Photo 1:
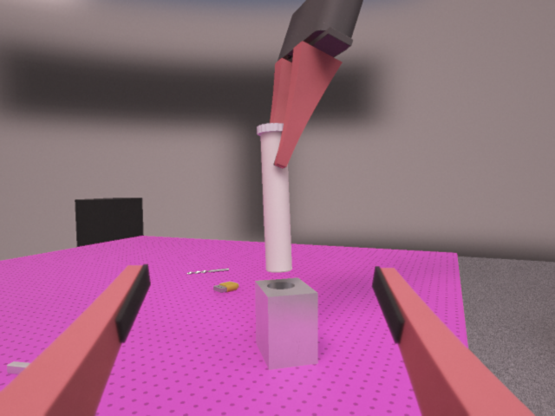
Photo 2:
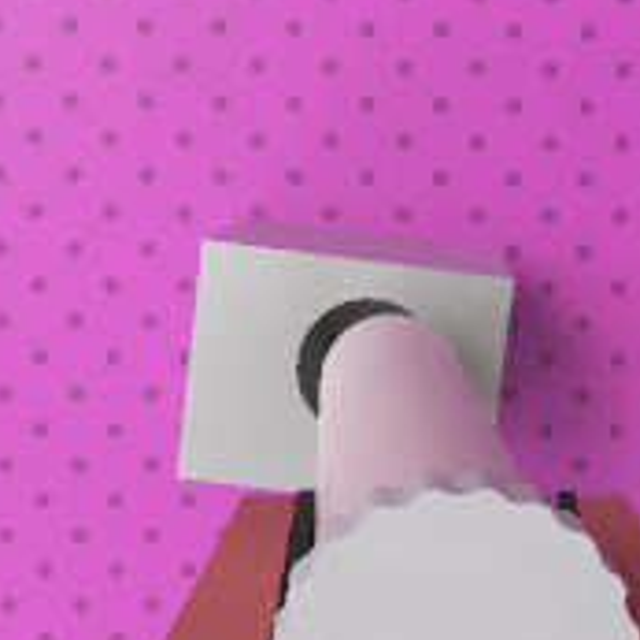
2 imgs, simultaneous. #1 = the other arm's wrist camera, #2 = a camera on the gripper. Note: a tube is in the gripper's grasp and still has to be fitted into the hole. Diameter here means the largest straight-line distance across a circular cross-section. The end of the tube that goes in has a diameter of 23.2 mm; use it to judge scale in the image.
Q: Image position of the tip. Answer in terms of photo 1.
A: x=279, y=270

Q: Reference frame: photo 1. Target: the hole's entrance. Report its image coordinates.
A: x=280, y=285

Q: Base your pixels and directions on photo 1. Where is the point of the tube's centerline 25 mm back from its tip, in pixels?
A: x=277, y=242

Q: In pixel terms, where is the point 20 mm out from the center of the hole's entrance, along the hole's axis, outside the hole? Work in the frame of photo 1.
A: x=280, y=263

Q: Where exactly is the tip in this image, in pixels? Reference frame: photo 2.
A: x=391, y=383

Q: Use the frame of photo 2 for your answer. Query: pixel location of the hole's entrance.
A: x=367, y=369

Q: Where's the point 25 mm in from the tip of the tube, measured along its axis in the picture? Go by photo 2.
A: x=397, y=412

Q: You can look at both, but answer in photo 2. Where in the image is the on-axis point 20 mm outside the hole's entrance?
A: x=362, y=390

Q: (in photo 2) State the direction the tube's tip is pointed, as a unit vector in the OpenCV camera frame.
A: [-0.11, -0.10, 0.99]

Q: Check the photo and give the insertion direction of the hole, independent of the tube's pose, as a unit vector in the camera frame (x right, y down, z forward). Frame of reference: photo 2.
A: [-0.04, -0.10, 0.99]

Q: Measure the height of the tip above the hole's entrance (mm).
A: 12.5

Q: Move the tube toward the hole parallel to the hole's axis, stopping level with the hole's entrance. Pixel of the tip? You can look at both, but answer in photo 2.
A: x=392, y=370

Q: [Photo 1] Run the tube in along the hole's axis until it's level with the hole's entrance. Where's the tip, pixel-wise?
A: x=279, y=284

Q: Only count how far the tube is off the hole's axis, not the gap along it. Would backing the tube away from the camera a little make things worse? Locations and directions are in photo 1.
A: Yes

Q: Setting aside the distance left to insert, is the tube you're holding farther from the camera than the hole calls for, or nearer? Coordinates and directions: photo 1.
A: Farther

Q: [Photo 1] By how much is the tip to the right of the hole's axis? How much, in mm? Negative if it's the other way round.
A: -1.4

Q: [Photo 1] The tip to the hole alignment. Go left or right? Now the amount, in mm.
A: 1.4 mm right

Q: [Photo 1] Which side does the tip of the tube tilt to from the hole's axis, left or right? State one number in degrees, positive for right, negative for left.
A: 1.6

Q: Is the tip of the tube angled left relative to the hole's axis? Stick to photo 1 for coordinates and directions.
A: No

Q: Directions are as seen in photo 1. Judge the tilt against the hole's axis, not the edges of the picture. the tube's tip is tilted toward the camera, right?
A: yes
